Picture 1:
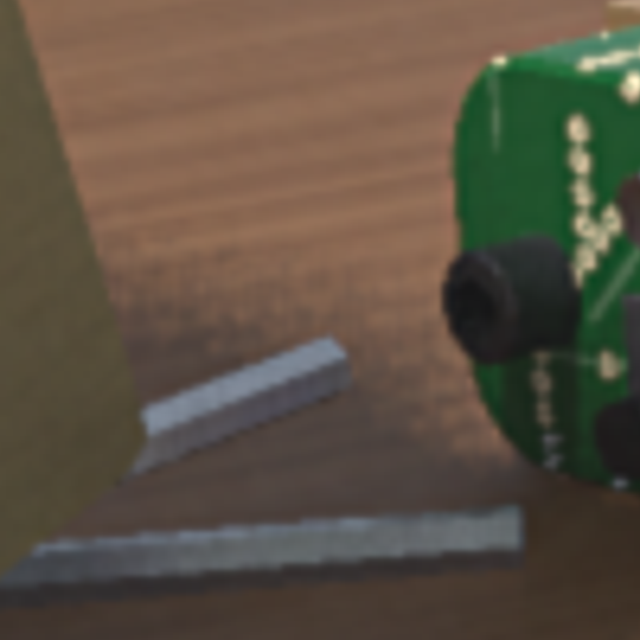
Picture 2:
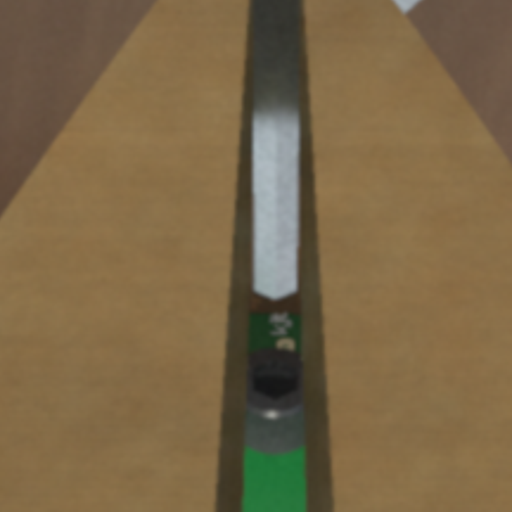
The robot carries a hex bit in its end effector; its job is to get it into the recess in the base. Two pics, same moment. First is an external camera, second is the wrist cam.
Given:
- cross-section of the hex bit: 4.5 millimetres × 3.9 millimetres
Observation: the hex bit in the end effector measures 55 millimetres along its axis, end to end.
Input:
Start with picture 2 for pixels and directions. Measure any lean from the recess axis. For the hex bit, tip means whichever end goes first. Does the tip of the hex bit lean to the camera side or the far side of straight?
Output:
It leans to the camera side, by 6°.
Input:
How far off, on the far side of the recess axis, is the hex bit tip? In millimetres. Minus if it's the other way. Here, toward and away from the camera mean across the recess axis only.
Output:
+1.3
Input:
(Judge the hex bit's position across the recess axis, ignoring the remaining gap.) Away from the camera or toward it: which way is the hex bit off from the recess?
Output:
away
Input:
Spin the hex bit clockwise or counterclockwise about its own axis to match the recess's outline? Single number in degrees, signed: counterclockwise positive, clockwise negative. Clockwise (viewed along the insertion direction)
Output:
0
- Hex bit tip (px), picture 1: [336, 365]
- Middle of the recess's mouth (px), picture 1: [475, 309]
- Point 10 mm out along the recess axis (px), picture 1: [364, 339]
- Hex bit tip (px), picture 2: [275, 284]
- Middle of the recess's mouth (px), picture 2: [275, 379]
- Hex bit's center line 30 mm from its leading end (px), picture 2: [276, 22]
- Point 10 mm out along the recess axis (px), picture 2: [275, 313]
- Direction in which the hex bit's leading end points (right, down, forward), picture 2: [-0.02, 0.81, 0.59]
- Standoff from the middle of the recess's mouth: 12.6 mm
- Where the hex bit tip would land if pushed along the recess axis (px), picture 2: [275, 368]
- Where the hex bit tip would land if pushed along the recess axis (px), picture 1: [477, 327]
